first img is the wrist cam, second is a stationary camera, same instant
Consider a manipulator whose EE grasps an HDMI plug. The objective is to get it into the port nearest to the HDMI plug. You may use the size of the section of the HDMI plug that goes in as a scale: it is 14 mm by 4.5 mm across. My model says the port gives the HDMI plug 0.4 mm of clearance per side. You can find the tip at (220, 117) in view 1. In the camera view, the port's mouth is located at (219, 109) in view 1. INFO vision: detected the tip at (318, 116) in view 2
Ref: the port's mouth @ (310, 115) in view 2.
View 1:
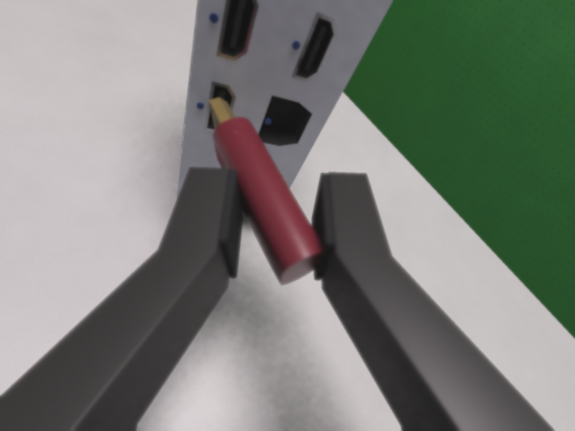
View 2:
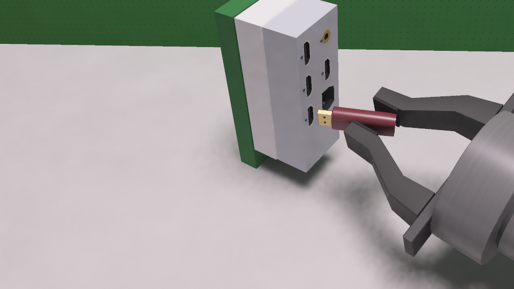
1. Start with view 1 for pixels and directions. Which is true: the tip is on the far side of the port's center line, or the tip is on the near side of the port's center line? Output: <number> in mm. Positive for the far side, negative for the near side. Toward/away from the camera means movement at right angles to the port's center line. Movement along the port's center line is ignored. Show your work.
View 1: tip at (220, 117), port at (219, 109)
View 2: tip at (318, 116), port at (310, 115)
Let g be the gap along the axis, d the offset away from view 1's camera, and s the offset to the right in view 1
s ≈ 0.2 mm
In view 1 it looks 1.9 mm out along the axis: 0.58 g + 0.81 d = 1.9
In view 2 it looks 4.8 mm out along the axis: 0.89 g + 0.38 d + 0.27 s = 4.8
Solving: g = 6.2 mm, d = -2.1 mm
Final answer: -2.1
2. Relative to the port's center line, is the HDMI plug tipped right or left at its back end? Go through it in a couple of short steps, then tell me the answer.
Tip at (220, 117)
30 mm back along its center line: (267, 205)
If it were straight, that would be at (218, 205)
The difference has a component of 50.4 px right
At about 4.46 px/mm, that's 50.4 / 4.46 = 11.3 mm
Its back end leans asin(11.3 / 30) = 22° that way, so its tip points left
Final answer: right
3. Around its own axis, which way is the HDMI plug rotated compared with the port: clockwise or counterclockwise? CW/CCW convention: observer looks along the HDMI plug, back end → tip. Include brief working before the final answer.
Across its tip, its midline runs from (212, 119) to (228, 115)
Matched to the port, that would run from (212, 117) to (228, 117)
So it's rolled about 19° counterclockwise
Final answer: counterclockwise
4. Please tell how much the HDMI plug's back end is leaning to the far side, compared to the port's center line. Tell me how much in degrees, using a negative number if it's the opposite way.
+6
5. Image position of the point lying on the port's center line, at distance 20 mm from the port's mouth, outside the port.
(218, 158)
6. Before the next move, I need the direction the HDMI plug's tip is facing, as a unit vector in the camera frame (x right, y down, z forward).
[-0.45, -0.81, 0.36]
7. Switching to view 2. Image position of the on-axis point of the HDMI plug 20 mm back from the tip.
(350, 120)
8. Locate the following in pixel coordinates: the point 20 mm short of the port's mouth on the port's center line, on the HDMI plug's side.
(337, 126)
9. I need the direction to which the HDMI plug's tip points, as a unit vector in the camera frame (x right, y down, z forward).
[-0.96, -0.13, 0.25]
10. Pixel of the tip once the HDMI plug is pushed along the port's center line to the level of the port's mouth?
(310, 112)
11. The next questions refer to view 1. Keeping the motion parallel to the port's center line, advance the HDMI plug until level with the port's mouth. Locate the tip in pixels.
(220, 103)
